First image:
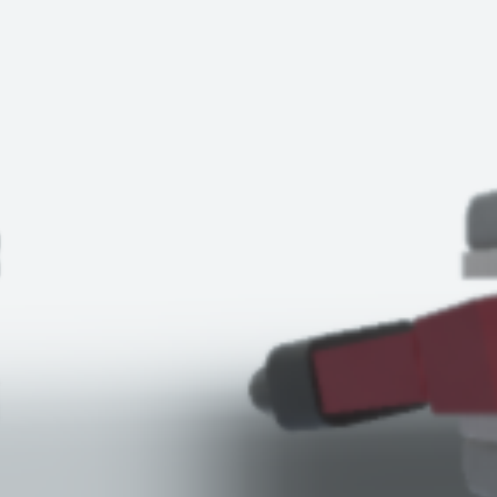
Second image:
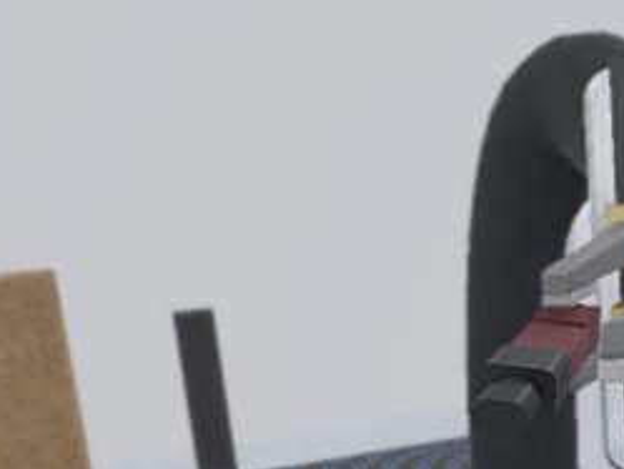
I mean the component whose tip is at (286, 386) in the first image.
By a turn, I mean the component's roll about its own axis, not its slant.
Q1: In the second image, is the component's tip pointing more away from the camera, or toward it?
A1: toward
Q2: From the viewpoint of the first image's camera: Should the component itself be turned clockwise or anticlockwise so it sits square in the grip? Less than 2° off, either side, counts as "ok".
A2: clockwise
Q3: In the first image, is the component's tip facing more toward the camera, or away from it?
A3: away
